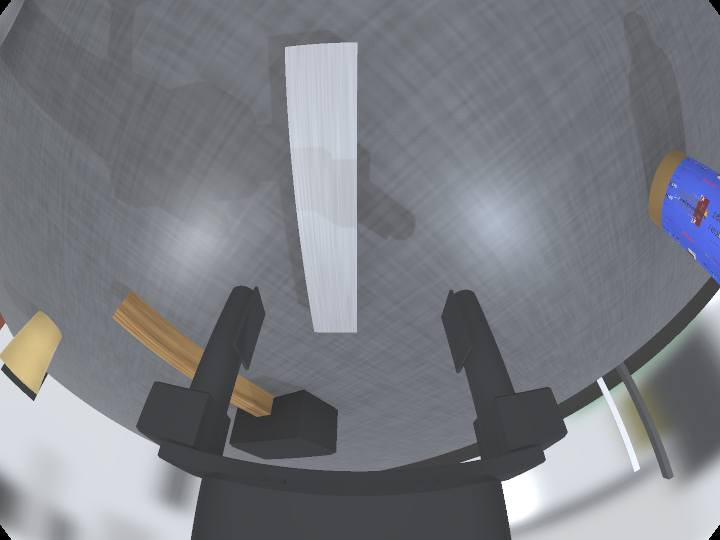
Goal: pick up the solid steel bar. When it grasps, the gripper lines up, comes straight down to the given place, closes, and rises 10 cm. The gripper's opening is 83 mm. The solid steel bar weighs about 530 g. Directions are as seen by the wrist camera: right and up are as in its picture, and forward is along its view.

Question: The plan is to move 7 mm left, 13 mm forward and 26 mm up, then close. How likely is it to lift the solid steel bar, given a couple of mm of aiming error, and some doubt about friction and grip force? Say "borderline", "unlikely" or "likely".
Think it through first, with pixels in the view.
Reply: Open fingertips: [259, 245] and [424, 248]
Their height above the table: 12 mm
Way in: clear.
The fingers overlap it by 5 mm from their tips.
Width at the pads: 26 mm
Once gripped, the pads press on it head-on.
Weight: about 530 g
Center of mass: [328, 213], 16 mm horizontally from the middle of where it's gripped
The pads can hold that.
Answer: likely

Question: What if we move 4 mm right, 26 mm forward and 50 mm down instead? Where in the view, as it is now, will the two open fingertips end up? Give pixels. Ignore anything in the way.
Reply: [290, 380] and [434, 381]

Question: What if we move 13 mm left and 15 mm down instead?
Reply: [238, 330] and [416, 335]

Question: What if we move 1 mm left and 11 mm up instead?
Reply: [259, 277] and [443, 280]

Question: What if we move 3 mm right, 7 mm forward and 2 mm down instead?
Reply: [272, 304] and [445, 306]

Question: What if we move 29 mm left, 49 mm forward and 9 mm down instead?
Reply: [247, 305] and [376, 309]

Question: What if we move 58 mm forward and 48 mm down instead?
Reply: [294, 360] and [416, 362]

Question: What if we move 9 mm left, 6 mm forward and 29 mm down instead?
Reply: [251, 356] and [419, 361]
